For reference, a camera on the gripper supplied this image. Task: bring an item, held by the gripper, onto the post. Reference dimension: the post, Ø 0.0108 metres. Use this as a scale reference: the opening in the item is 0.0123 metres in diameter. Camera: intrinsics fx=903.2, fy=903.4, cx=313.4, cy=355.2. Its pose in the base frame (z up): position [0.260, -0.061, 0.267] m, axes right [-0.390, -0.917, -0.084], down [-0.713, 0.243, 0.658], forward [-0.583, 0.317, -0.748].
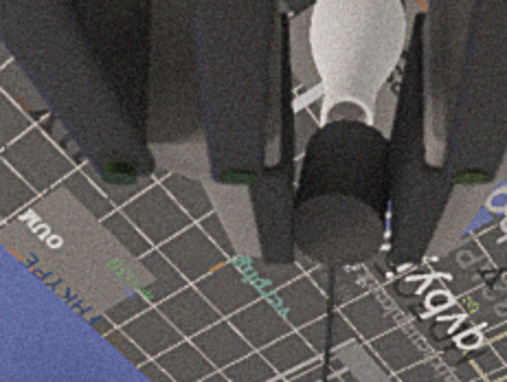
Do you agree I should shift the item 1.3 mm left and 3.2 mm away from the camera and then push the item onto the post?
Not yet. Tilt the item's rear end 8° towards the camera, pivoting on its leading end. Then make that move, and guide it straight on.
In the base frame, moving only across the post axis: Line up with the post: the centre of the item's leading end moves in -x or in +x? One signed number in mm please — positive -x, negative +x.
2.3
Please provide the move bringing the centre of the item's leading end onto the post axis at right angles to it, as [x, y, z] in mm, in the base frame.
[-2.3, 2.6, 0.0]
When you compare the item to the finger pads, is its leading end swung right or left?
Right
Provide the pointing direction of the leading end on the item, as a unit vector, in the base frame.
[0.11, -0.09, -0.99]
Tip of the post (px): (346, 120)
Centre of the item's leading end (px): (349, 156)
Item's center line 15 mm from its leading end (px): (340, 209)
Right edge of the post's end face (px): (373, 123)
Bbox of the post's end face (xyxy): [320, 96, 373, 144]
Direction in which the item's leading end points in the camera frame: [0.13, -0.75, 0.65]
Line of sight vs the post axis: 27°
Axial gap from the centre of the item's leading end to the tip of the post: 20.3 mm
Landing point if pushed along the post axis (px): (354, 106)
